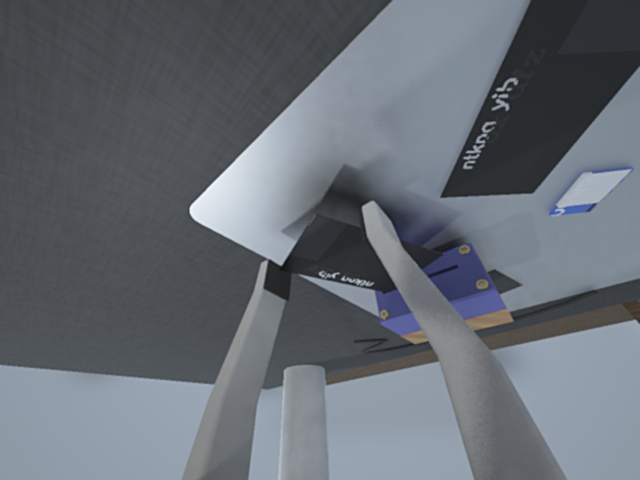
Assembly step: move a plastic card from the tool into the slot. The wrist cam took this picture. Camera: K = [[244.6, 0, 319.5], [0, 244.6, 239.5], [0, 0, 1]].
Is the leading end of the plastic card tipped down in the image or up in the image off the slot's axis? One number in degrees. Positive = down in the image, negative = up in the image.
-1
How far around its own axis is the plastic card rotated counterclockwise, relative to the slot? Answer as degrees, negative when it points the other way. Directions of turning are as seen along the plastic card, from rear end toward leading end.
0
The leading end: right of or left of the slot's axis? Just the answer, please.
right
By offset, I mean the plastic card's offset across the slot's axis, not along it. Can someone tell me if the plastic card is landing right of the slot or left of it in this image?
It's landing right of it.
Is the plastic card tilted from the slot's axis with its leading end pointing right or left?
right
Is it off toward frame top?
No
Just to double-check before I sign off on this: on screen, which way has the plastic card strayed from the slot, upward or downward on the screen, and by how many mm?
Downward, 2 mm
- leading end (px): (412, 275)
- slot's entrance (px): (417, 280)
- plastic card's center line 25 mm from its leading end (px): (383, 268)
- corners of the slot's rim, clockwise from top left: (381, 291), (456, 264), (458, 268), (382, 294)
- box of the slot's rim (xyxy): [381, 264, 458, 294]
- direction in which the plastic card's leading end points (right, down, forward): [0.90, 0.25, 0.36]
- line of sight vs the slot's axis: 30°
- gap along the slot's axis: 13 mm
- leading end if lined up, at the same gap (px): (410, 273)
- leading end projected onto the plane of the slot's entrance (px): (419, 282)
